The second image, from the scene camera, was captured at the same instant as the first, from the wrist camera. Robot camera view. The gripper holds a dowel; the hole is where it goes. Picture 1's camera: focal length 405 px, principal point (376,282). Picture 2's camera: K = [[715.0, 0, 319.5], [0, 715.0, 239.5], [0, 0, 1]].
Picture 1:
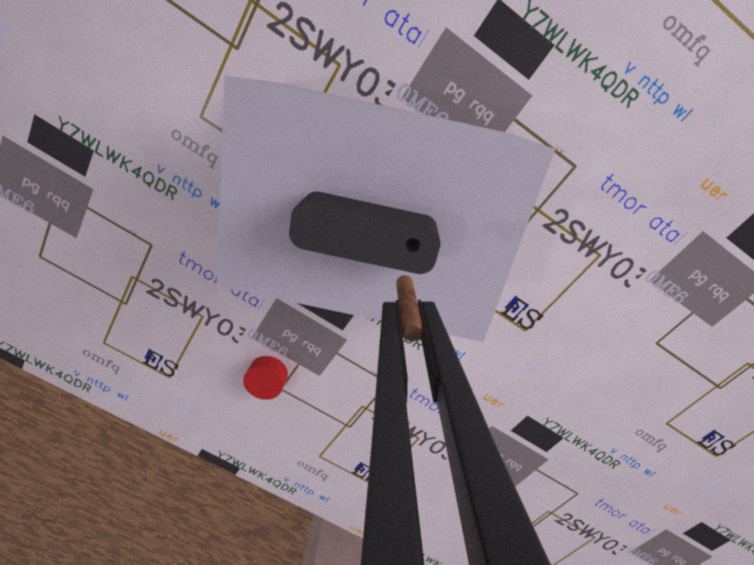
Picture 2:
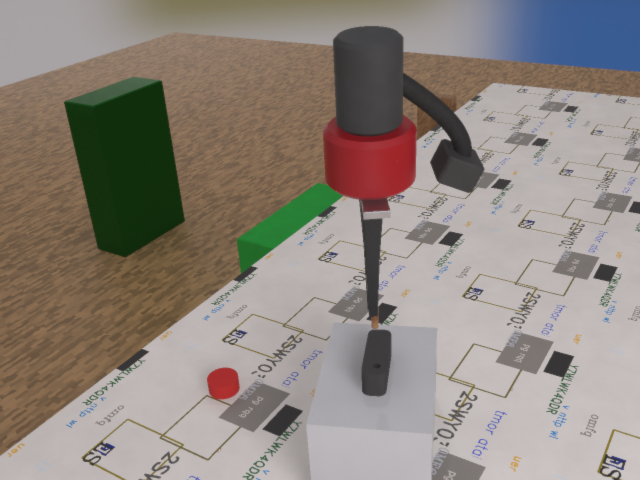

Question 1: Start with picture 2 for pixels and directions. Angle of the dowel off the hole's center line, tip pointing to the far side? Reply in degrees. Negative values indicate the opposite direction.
4
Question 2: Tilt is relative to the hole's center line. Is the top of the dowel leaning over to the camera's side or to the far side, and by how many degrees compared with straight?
To the camera's side, 4 degrees.
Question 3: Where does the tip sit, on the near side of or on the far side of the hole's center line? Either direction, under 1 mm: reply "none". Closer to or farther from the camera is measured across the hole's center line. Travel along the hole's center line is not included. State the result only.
far side
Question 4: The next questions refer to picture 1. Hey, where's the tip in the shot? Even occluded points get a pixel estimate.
(404,282)
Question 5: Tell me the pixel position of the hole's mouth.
(412,245)
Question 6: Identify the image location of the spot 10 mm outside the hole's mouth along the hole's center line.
(413,252)
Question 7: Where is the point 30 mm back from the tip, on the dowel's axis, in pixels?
(411,324)
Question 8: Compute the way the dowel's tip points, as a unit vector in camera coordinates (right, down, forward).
[-0.01, -0.41, 0.91]
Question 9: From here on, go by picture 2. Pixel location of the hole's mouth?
(376,366)
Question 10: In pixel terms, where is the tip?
(374,327)
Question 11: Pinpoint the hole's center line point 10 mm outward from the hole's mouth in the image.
(376,357)
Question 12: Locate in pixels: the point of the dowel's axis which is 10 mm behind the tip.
(374,318)
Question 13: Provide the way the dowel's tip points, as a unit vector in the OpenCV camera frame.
[0.05, 0.84, 0.53]
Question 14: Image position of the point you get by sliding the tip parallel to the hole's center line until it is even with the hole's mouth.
(375,363)
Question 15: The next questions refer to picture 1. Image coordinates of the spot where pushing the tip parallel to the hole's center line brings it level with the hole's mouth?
(405,246)
